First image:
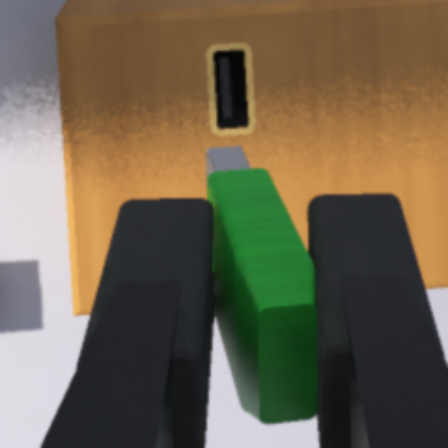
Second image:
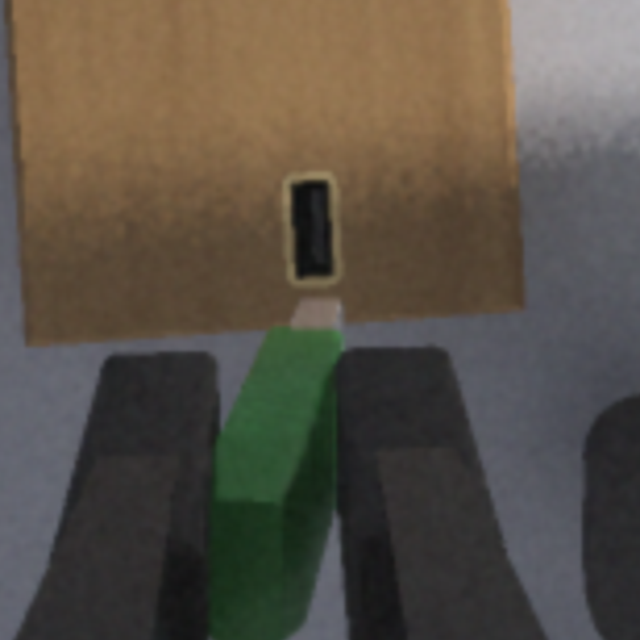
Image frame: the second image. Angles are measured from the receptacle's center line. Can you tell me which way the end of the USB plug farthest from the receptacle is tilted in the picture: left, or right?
Left
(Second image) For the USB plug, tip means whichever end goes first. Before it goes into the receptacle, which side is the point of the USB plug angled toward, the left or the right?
It's angled toward the right.
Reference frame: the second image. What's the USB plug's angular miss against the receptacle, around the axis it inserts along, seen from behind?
3 degrees clockwise
